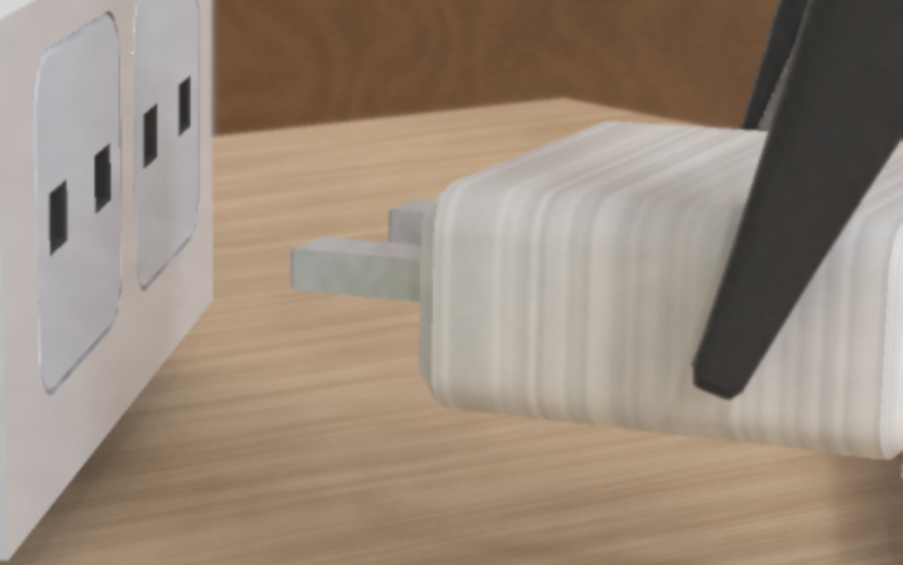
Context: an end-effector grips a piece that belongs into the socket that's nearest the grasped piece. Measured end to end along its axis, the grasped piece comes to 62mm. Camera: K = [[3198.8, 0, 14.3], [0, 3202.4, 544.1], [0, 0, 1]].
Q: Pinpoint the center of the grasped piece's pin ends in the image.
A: (352, 242)
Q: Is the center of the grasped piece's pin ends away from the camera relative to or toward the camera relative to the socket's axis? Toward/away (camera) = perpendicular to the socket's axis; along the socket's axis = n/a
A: Toward
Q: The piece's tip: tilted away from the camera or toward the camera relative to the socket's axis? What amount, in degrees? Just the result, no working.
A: 18° away
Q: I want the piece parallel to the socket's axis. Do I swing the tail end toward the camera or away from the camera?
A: Away
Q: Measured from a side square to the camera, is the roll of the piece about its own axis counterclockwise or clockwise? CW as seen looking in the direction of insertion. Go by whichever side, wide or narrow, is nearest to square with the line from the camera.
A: Counterclockwise
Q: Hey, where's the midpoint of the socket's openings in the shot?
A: (81, 197)
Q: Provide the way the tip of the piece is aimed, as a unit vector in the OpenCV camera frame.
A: [-0.86, -0.13, 0.50]
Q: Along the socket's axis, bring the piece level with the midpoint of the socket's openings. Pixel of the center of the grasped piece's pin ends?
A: (72, 235)
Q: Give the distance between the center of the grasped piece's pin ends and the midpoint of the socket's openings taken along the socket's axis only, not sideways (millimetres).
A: 28.1
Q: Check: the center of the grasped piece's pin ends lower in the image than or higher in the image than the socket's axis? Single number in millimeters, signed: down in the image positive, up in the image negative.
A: +3.9
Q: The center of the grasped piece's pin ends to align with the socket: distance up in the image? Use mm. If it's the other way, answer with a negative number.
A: +3.9
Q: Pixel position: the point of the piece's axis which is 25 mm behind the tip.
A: (593, 263)
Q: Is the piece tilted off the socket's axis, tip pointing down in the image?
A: No
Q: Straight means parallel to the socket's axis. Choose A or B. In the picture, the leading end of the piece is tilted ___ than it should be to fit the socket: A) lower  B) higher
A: B
